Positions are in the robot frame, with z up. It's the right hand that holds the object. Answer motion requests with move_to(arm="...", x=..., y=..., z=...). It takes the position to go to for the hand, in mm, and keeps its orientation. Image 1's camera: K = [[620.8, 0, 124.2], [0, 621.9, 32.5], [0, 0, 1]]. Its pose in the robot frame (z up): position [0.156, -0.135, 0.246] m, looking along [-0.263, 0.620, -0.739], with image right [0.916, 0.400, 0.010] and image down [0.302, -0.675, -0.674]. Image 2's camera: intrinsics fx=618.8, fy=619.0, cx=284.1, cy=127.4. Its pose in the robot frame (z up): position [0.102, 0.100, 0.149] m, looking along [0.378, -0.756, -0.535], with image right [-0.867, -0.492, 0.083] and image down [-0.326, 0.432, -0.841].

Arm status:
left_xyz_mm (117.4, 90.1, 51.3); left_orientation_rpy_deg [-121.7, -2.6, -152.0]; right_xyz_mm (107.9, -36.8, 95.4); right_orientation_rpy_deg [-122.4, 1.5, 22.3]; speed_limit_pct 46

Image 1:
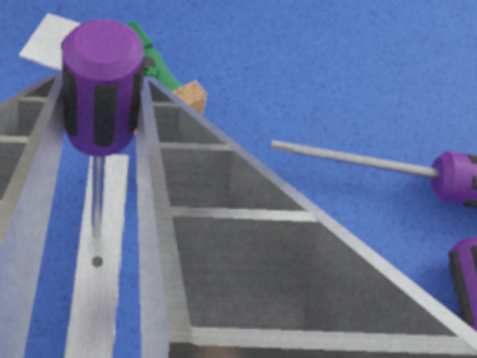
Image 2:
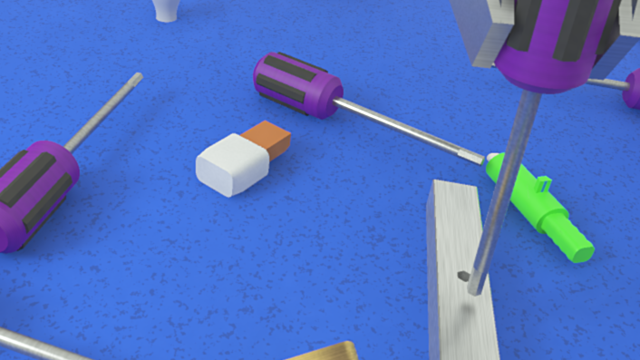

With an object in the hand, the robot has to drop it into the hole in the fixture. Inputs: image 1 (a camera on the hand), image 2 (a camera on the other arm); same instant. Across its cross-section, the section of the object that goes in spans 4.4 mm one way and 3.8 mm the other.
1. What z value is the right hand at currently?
95.4
